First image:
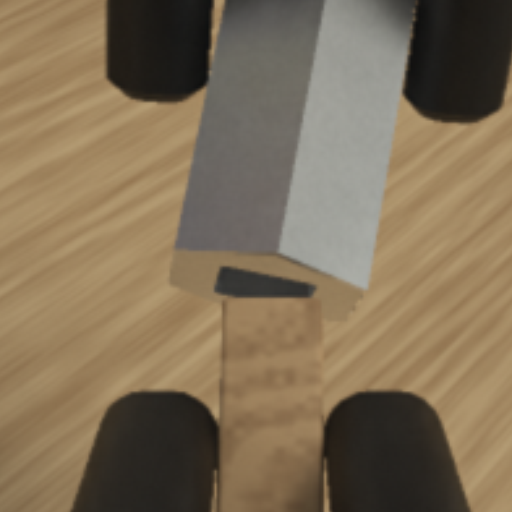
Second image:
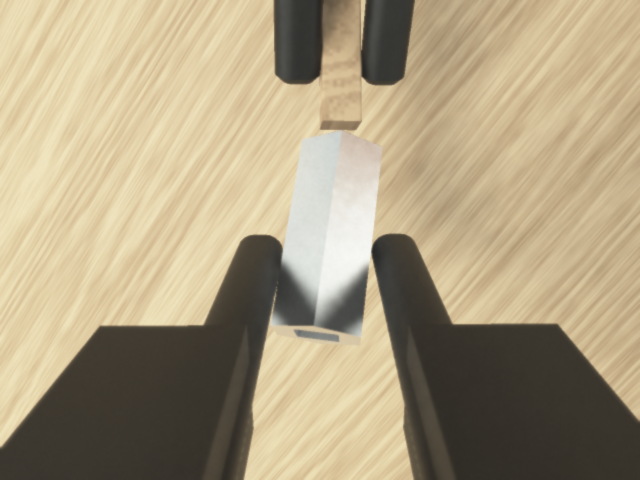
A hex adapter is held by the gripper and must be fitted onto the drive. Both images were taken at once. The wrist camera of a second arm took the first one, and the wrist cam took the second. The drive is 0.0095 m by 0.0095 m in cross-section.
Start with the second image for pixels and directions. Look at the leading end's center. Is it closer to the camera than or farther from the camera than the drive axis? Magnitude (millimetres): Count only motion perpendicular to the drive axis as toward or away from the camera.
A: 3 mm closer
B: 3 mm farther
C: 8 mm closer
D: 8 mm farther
B

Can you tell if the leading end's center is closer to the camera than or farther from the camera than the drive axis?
farther

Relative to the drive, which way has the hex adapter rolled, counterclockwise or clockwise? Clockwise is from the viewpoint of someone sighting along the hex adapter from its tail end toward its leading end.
counterclockwise

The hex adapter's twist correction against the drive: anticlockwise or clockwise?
The twist correction is clockwise.

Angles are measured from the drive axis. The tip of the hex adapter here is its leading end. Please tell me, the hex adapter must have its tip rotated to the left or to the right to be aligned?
To the left.

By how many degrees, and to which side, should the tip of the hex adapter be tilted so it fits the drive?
7° to the left

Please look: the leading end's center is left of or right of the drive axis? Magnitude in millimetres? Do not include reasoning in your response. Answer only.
1 mm right

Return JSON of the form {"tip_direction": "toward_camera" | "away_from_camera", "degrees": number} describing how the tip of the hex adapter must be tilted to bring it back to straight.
{"tip_direction": "toward_camera", "degrees": 19}

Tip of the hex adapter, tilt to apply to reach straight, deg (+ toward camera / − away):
19°
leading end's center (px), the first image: [263, 289]
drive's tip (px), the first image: [272, 325]
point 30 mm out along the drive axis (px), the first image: [274, 99]
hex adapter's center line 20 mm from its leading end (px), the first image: [297, 111]
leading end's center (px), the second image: [342, 153]
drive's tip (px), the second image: [340, 125]
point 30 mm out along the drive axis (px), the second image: [340, 247]
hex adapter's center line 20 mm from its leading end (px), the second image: [332, 227]
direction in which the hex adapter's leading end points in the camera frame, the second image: [0.14, -0.93, 0.33]
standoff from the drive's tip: 6 mm
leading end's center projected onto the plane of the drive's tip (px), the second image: [342, 128]
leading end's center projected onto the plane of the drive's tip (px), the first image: [263, 341]
